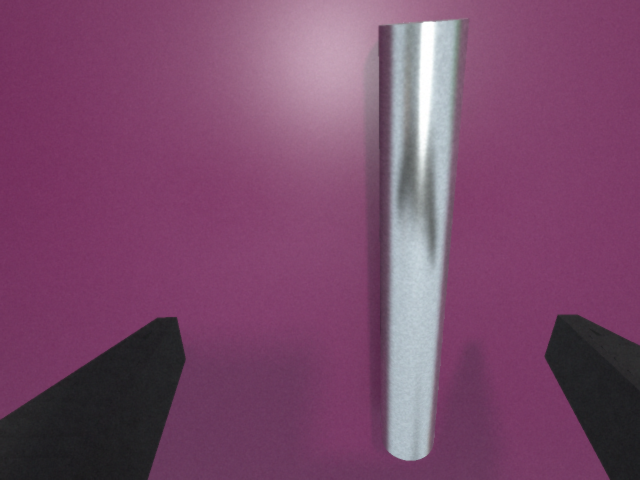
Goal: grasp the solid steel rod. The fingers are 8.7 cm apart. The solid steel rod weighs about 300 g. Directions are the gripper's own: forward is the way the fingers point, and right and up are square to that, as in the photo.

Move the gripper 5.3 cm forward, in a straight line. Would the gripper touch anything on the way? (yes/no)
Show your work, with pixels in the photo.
Path of the gripper's tip: (365, 337) to (351, 235)
Height above the table: 3.5 cm to -1.8 cm
After 3.5 cm, a finger hits the table at (197, 244).
Answer: yes

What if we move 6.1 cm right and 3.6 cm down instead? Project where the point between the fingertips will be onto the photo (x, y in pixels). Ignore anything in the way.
(583, 438)

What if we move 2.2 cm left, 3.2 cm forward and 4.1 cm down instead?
(289, 367)
